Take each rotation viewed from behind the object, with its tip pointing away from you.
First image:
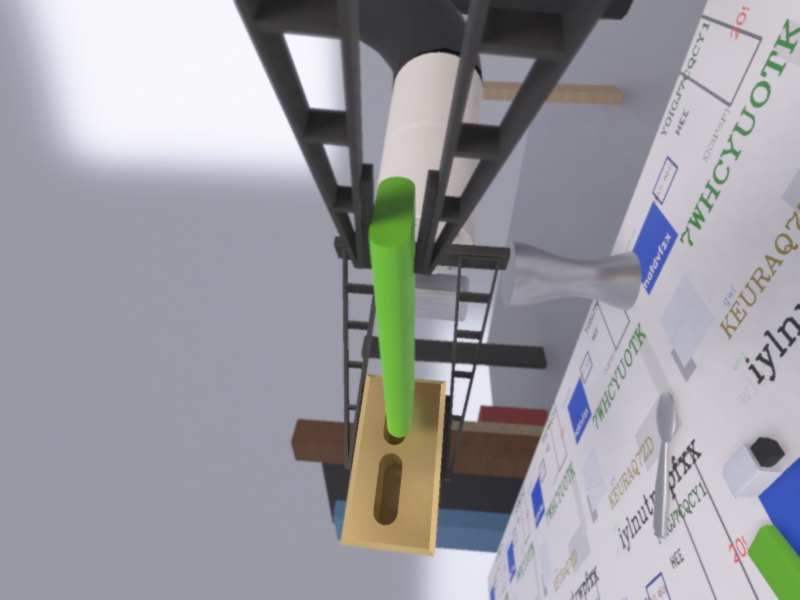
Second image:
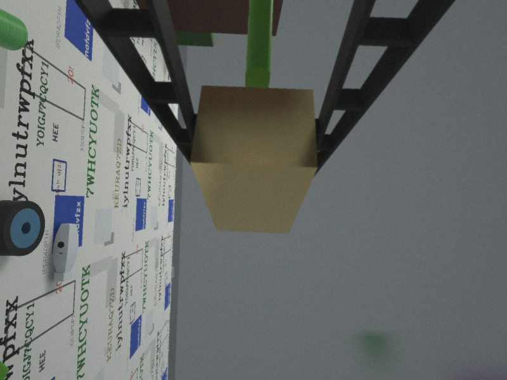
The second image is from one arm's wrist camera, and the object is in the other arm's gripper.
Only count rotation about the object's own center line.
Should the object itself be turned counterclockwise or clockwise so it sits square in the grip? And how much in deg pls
1 degree counterclockwise
